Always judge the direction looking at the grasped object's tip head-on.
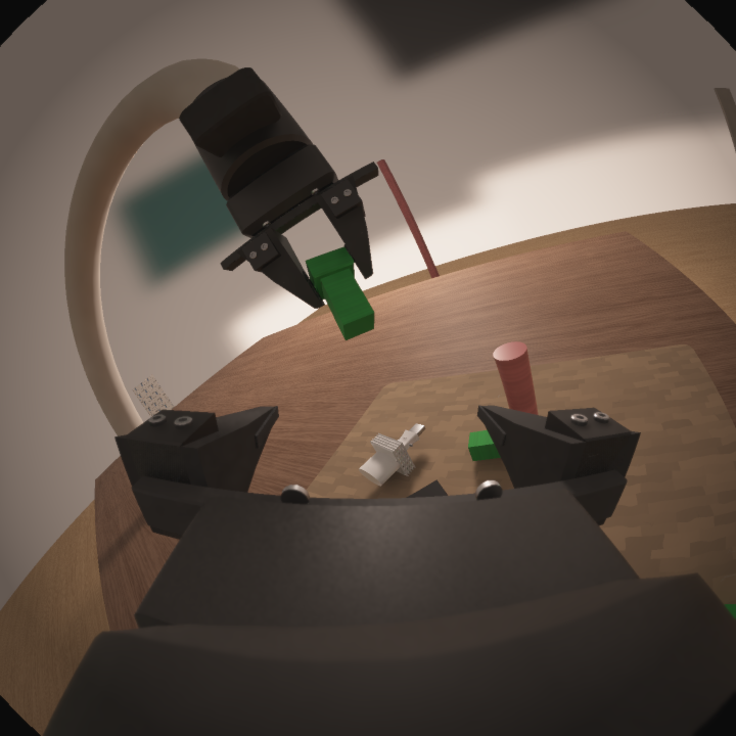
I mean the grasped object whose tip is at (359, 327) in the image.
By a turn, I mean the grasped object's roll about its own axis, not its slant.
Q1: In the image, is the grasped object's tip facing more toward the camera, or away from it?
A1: toward

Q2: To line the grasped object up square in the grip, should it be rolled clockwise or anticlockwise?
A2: anticlockwise
